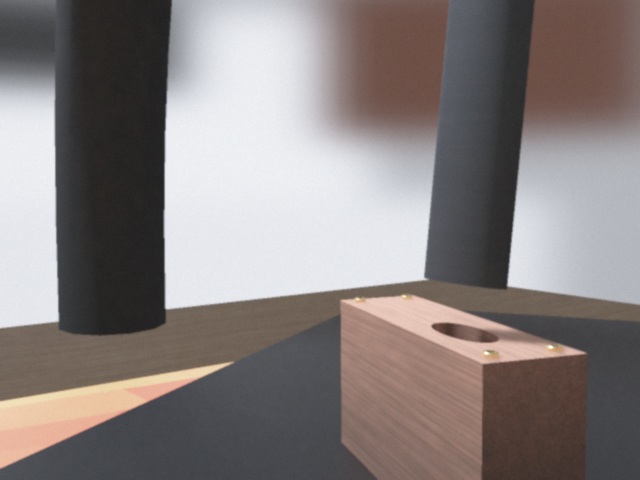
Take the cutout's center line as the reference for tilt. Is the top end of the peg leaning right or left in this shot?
Right.

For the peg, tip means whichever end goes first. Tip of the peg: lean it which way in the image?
Right

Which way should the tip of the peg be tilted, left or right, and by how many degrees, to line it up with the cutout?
Right, 5 degrees

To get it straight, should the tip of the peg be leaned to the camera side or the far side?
Lean it 3° to the far side.
